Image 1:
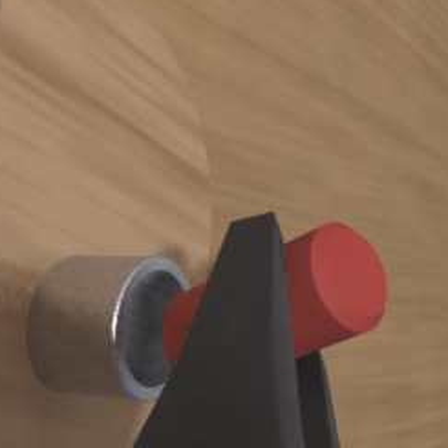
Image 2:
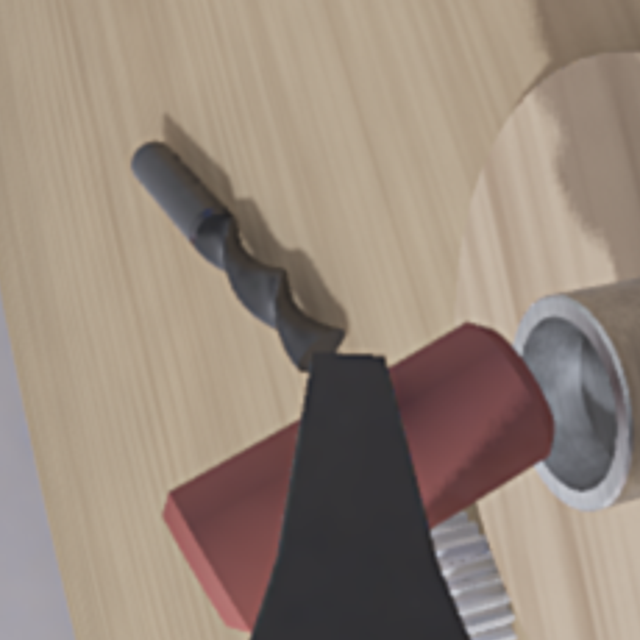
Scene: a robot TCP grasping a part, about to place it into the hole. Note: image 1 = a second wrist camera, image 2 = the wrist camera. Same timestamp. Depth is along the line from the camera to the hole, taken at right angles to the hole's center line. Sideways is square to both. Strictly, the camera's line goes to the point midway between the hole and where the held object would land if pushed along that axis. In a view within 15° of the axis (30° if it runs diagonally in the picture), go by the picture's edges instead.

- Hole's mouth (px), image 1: (157, 327)
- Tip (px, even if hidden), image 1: (193, 342)
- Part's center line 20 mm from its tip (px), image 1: (263, 312)
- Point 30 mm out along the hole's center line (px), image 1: (294, 336)
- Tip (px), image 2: (520, 381)
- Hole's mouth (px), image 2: (565, 404)
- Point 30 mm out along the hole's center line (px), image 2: (333, 455)
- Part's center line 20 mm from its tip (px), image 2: (371, 470)
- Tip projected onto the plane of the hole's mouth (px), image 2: (565, 371)
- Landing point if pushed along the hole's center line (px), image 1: (166, 340)
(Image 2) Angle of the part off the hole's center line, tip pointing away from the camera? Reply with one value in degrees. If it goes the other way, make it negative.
-15
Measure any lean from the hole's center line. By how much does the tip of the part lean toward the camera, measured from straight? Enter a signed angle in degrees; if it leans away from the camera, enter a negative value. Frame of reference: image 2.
15°
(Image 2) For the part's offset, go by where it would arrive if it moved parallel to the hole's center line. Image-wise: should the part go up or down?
Down
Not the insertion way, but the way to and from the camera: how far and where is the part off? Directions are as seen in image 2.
1.6 mm too close to the camera
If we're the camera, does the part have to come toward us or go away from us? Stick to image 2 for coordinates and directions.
away from us
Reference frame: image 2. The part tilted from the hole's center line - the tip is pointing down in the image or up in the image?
Up
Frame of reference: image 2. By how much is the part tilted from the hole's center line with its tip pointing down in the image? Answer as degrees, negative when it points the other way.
-19
